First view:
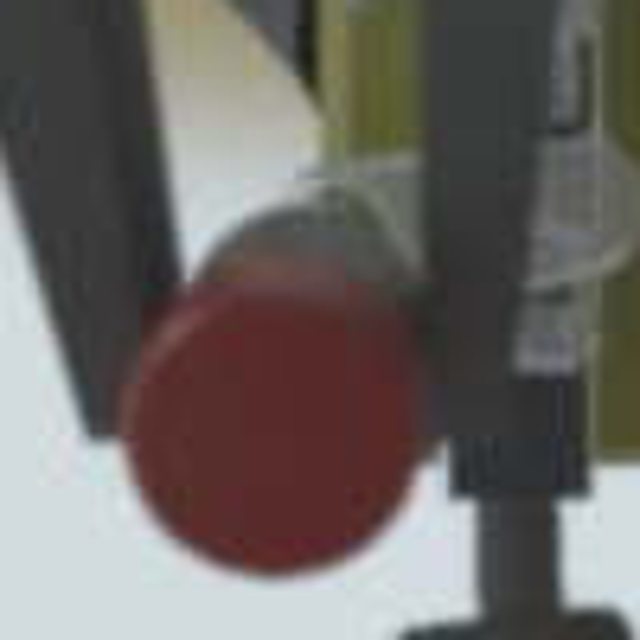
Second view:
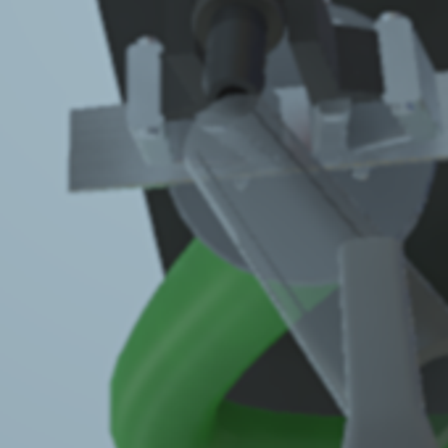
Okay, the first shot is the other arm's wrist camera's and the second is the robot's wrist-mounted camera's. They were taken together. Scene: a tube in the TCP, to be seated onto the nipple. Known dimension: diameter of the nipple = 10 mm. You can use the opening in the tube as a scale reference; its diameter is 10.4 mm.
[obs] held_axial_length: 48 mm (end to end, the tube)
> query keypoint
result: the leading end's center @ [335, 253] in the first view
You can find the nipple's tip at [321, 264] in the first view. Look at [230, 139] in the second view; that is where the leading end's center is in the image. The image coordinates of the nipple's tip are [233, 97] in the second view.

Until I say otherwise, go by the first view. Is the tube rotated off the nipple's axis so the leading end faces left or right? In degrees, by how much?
27° left
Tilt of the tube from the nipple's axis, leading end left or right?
left
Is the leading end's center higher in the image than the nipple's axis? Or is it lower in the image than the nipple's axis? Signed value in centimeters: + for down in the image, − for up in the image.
0.14
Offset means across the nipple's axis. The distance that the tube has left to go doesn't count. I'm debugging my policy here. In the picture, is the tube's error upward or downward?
Downward
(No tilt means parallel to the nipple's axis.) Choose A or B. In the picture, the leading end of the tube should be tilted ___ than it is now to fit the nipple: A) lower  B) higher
A
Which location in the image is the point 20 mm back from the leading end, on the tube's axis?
[450, 230]
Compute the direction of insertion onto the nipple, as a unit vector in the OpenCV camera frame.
[0.00, 0.23, -0.97]
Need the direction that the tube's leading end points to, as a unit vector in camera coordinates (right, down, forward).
[-0.46, 0.12, -0.88]
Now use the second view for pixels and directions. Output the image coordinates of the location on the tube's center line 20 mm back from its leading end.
[295, 224]
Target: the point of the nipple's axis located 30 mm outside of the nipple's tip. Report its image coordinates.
[219, 261]
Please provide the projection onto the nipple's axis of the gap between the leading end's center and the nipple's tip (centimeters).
1.05
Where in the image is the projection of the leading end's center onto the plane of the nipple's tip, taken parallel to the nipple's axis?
[234, 90]
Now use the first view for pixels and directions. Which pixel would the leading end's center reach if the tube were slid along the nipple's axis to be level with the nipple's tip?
[327, 282]
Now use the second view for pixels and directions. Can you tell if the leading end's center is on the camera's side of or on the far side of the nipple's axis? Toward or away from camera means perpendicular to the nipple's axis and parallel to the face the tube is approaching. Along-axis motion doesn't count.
camera's side
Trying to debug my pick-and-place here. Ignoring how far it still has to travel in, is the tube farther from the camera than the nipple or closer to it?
Closer
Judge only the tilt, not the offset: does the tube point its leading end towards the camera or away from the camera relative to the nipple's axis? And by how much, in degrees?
11° away
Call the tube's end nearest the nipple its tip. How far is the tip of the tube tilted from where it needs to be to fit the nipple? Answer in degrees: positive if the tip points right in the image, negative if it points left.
-26°
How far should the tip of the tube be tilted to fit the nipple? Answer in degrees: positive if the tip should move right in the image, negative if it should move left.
+26°
